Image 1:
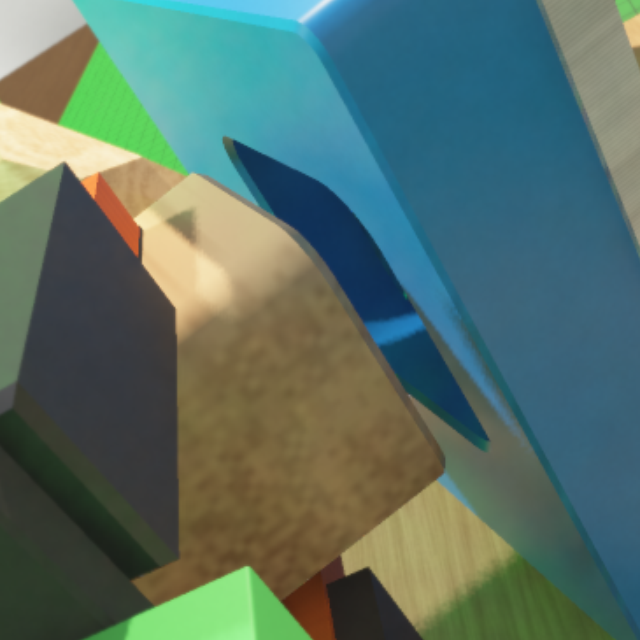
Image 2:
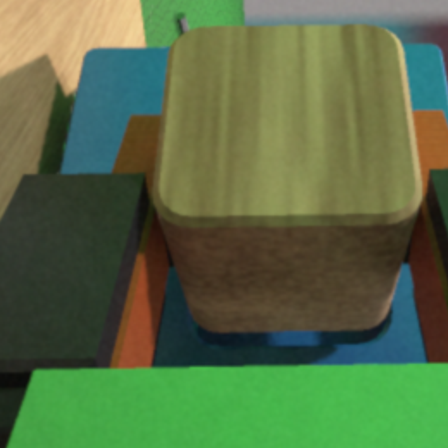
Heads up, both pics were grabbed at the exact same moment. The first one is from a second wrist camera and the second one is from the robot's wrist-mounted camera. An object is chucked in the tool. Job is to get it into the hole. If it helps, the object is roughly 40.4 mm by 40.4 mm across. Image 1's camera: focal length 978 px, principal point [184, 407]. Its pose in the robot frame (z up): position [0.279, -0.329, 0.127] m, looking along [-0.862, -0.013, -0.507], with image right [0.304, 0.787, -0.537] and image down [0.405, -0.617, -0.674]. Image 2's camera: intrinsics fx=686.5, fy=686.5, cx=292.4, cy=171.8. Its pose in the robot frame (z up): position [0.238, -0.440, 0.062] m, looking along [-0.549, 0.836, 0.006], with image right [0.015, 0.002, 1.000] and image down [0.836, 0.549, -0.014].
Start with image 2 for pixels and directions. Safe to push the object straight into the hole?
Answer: Yes. It's lined up and straight, so guide it straight in.
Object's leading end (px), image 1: [319, 312]
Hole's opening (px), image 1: [349, 289]
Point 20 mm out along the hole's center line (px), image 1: [228, 384]
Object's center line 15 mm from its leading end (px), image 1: [228, 384]
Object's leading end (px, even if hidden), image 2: [288, 242]
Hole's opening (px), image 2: [288, 253]
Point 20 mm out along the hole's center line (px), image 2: [288, 206]
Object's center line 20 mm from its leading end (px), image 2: [288, 193]
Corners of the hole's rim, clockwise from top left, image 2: [200, 176], [374, 173], [390, 342], [188, 345]
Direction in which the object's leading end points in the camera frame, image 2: [0.00, 0.55, 0.84]
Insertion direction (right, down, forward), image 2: [0.00, 0.55, 0.84]
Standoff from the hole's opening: 0.5 cm
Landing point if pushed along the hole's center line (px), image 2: [288, 252]
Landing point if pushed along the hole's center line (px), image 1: [349, 289]
